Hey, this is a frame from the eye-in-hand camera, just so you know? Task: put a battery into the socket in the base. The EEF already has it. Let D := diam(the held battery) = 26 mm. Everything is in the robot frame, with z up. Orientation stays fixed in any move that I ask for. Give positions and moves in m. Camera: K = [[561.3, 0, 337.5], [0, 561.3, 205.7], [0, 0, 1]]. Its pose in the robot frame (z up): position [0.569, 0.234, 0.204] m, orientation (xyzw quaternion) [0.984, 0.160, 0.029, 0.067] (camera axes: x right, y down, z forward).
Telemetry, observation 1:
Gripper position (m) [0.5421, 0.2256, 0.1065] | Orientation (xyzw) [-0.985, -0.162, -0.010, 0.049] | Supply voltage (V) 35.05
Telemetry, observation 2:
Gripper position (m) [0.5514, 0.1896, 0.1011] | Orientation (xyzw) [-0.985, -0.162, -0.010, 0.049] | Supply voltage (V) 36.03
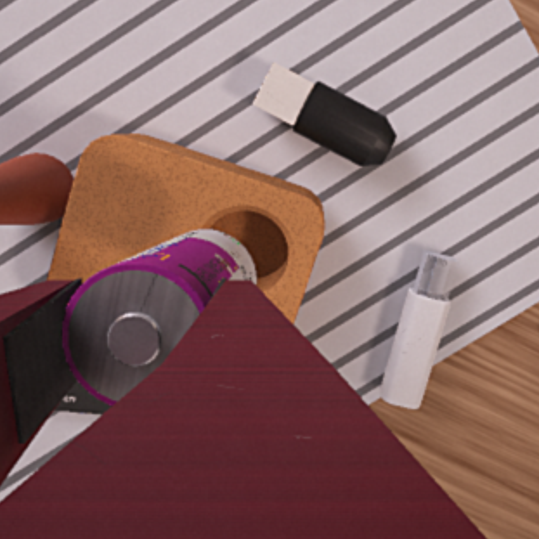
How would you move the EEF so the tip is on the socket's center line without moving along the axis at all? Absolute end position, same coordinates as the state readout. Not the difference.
[0.5570, 0.1895, 0.1011]

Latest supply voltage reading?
36.03 V

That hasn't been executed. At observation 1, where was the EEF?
[0.5421, 0.2256, 0.1065]
